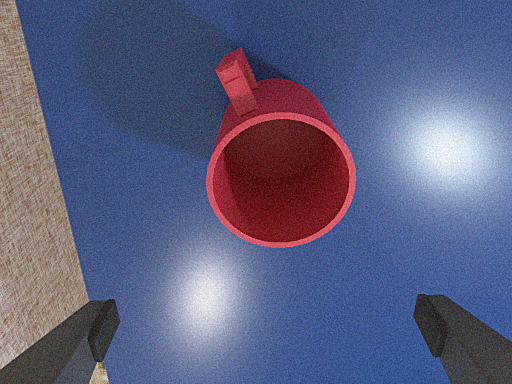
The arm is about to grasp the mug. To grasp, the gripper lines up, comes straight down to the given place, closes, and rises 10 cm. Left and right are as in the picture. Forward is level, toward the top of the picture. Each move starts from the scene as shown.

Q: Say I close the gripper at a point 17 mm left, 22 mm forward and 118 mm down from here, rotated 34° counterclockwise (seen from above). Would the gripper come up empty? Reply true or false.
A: false

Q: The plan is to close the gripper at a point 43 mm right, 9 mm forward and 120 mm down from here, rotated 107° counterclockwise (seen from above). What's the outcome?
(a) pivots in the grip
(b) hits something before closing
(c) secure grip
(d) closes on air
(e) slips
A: e

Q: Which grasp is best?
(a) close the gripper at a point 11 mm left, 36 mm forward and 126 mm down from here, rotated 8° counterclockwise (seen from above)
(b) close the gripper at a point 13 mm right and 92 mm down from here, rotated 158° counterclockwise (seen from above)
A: (a)

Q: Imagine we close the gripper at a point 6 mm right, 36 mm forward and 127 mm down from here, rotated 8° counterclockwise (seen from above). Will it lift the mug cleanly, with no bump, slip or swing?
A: Yes.

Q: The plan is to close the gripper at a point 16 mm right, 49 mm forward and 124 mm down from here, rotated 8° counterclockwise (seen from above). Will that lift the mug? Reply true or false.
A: true

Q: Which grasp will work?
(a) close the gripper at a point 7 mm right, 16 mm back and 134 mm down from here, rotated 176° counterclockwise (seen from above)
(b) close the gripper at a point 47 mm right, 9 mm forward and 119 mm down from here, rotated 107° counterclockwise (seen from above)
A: (a)
